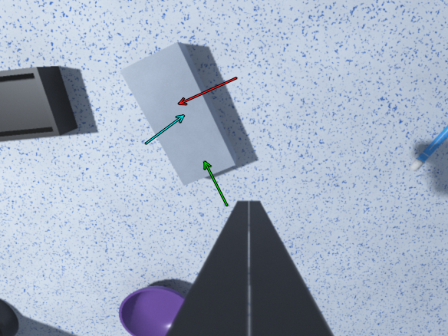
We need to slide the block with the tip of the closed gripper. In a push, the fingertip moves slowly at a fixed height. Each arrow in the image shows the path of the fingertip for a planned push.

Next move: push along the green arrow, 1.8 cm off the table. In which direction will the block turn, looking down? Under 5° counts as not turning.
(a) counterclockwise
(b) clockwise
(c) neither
c
